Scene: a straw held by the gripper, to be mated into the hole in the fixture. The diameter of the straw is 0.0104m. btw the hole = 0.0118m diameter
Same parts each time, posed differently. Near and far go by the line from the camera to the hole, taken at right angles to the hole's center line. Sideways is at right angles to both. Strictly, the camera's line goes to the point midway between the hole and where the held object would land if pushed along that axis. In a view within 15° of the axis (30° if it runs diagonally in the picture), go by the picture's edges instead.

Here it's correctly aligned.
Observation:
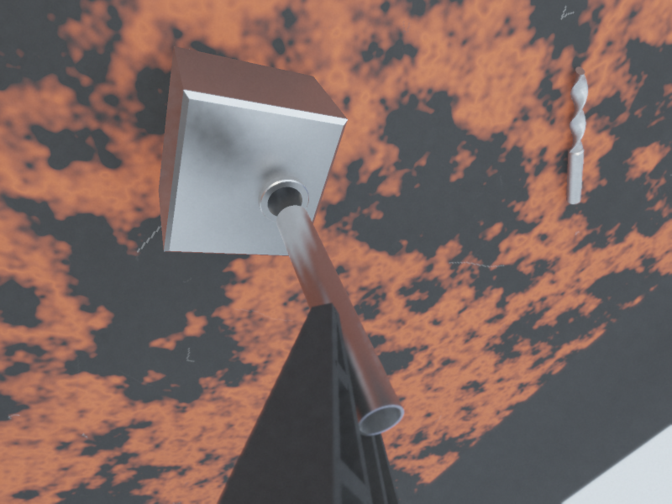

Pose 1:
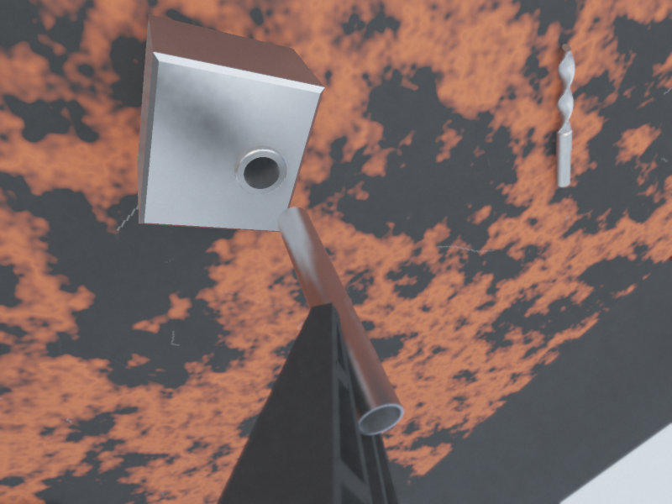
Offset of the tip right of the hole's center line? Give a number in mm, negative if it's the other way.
3.3

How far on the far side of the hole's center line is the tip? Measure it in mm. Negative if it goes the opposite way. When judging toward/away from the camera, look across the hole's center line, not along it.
10.4

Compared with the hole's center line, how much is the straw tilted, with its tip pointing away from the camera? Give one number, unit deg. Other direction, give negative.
0.8
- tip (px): (293, 220)
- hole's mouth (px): (261, 173)
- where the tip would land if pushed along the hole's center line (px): (281, 194)

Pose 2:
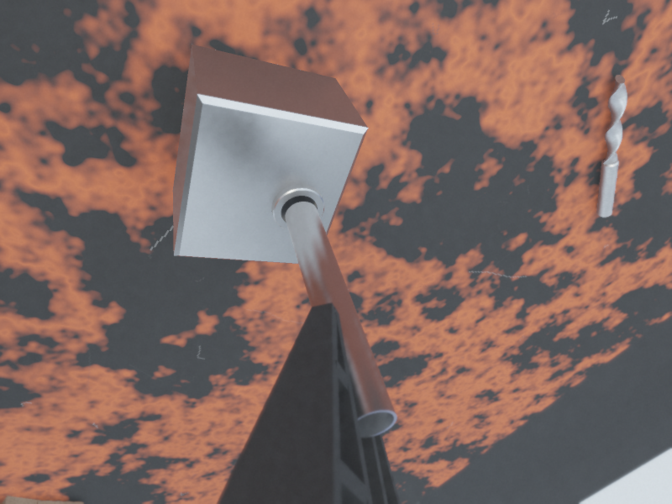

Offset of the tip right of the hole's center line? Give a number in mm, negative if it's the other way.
0.2

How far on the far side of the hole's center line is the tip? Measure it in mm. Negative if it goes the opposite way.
0.1

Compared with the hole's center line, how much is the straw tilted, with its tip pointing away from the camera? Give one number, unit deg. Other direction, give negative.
0.1
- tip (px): (301, 215)
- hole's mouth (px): (299, 211)
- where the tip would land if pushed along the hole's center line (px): (300, 211)

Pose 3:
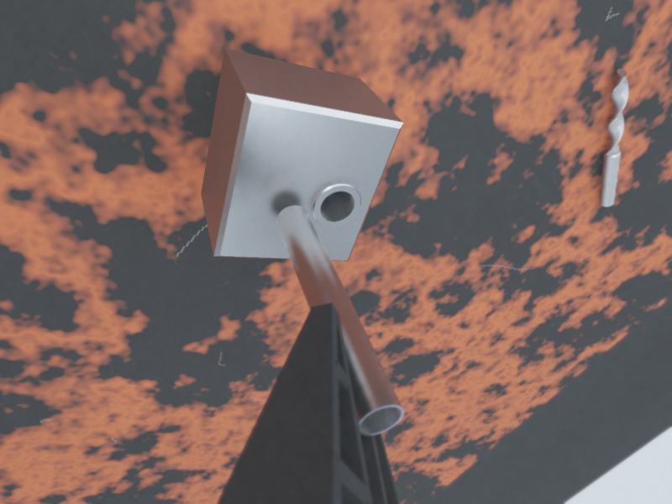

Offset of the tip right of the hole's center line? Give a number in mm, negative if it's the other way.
-14.7

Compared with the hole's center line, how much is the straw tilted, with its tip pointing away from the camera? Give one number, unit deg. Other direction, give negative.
0.0
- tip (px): (292, 219)
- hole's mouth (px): (337, 206)
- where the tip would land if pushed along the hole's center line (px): (291, 216)

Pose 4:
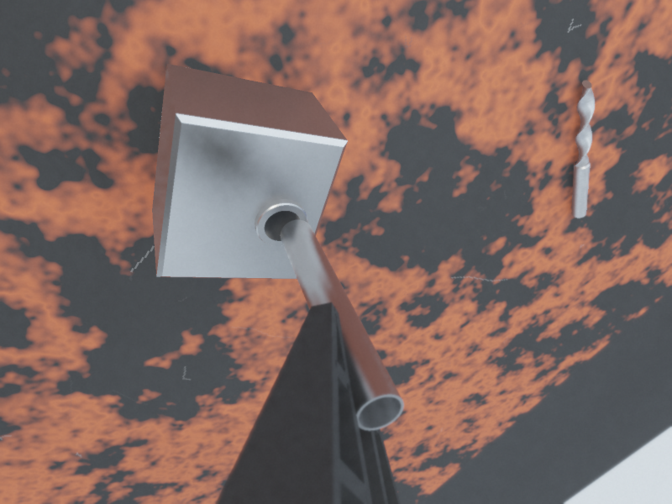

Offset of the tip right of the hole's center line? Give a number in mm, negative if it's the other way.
3.0

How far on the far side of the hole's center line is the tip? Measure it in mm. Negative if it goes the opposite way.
4.4

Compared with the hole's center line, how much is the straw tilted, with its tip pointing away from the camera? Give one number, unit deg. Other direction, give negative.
6.8
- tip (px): (296, 233)
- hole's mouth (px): (282, 226)
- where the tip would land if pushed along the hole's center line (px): (295, 232)

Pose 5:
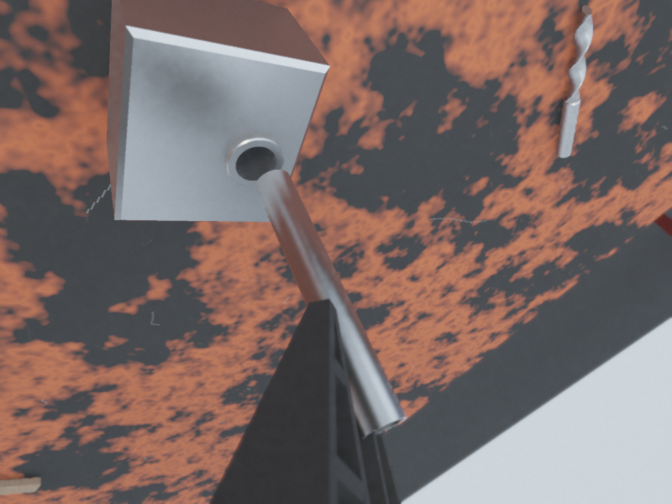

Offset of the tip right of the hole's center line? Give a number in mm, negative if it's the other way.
2.3

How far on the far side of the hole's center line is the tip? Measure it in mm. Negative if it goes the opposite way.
4.6

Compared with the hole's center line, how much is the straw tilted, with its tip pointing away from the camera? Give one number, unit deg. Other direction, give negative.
-11.0
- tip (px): (273, 182)
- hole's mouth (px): (256, 164)
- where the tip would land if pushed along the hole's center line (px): (268, 172)

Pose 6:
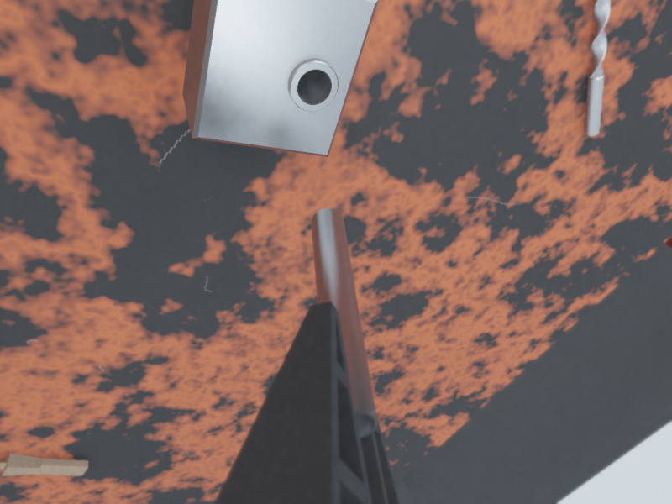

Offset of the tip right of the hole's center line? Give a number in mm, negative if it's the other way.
-19.4

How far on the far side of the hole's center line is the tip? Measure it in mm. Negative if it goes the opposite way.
25.7

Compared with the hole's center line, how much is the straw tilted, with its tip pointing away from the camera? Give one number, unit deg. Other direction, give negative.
8.3
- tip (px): (327, 222)
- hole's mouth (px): (314, 87)
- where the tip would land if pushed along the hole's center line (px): (302, 174)
